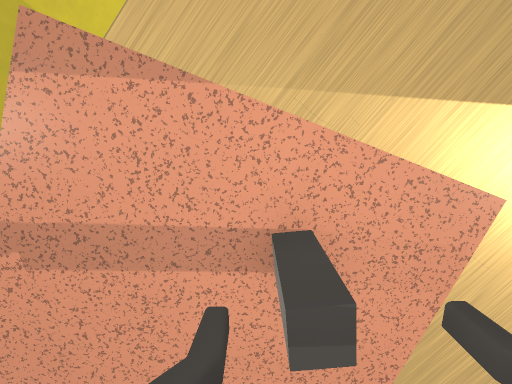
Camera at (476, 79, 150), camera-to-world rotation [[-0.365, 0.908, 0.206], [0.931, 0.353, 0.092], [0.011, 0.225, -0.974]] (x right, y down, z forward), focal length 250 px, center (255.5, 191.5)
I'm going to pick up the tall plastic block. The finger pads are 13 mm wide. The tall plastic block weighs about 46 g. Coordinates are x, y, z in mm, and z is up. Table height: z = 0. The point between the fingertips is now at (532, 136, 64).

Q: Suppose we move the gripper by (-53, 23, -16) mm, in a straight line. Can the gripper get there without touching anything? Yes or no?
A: Yes

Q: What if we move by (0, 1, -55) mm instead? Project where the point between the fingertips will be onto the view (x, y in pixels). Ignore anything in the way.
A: (309, 254)

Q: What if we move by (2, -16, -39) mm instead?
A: (285, 261)
